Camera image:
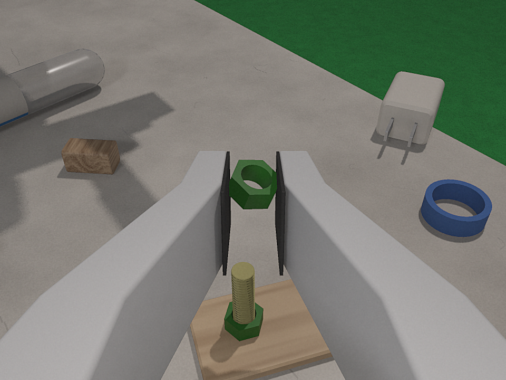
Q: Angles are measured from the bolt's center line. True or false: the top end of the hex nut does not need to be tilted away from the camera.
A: False

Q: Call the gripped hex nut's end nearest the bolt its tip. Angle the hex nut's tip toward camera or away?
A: toward

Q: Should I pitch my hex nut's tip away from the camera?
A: No.

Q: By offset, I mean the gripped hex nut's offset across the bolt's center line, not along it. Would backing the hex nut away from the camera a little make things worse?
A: Yes

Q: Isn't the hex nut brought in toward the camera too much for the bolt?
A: No

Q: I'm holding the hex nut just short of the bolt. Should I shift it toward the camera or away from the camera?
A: I should shift it toward the camera.

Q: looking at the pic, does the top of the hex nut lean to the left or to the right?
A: right

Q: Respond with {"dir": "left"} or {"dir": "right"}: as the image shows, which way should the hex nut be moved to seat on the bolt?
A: {"dir": "left"}

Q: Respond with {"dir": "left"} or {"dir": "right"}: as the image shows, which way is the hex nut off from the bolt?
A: {"dir": "right"}

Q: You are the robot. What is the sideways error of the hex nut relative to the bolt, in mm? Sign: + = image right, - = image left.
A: +2 mm
